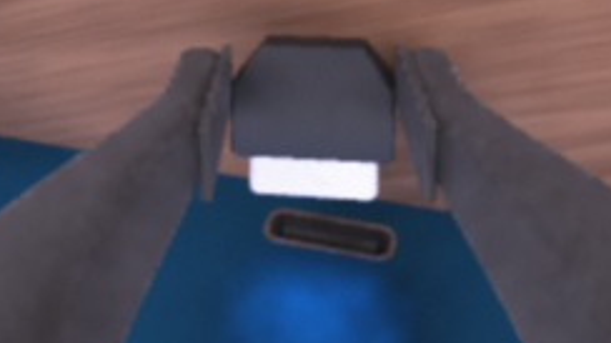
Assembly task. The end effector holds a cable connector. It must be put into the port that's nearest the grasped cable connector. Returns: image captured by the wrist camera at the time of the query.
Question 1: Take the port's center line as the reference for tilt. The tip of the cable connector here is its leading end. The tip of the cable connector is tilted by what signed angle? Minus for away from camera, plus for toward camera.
+15°
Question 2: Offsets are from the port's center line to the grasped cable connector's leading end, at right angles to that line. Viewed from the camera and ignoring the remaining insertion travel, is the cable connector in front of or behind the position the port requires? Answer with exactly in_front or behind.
in_front
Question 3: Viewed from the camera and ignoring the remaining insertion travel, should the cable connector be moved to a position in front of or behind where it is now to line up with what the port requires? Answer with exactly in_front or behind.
behind
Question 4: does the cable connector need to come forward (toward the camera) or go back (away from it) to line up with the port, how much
back, 1.8 mm
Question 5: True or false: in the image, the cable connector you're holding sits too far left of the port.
True
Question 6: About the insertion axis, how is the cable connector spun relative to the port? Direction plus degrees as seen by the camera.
CCW 7°
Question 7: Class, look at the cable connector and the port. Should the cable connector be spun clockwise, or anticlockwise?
clockwise
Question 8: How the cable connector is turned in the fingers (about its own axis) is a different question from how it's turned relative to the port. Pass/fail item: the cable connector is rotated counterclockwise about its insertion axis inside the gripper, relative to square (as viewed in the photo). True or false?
False
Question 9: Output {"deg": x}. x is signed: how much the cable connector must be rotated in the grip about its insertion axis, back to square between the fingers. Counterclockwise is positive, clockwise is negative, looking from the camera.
{"deg": 7}
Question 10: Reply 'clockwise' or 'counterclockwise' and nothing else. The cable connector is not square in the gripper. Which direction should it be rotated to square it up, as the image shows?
counterclockwise
